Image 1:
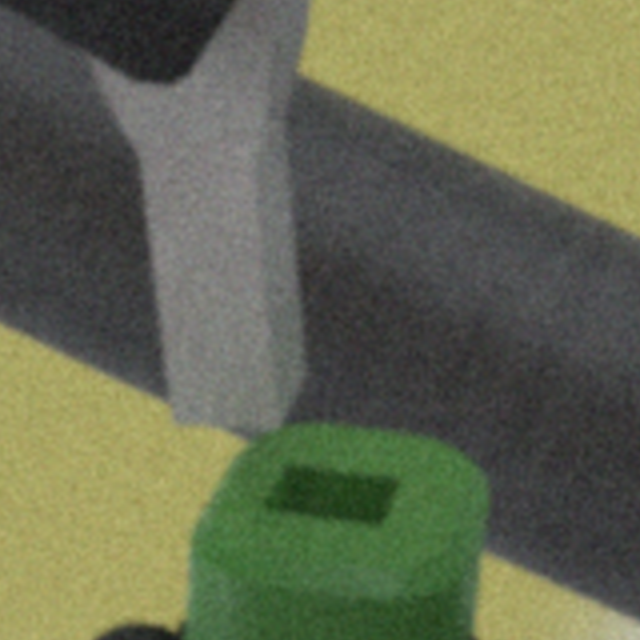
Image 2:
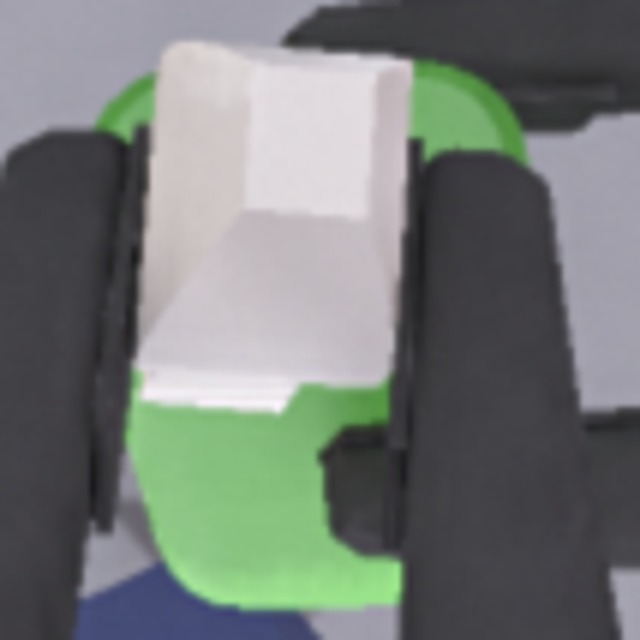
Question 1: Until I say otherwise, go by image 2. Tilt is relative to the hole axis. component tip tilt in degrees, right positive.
-6.2
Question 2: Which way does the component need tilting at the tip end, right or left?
Right
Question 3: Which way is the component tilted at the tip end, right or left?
Left
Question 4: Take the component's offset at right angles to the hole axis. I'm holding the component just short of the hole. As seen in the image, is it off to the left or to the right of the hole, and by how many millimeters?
To the left, 6 mm
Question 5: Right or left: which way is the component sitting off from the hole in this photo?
left
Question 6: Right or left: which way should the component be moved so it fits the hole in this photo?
right
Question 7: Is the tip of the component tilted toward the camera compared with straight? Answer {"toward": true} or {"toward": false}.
{"toward": false}
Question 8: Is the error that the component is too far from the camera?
No
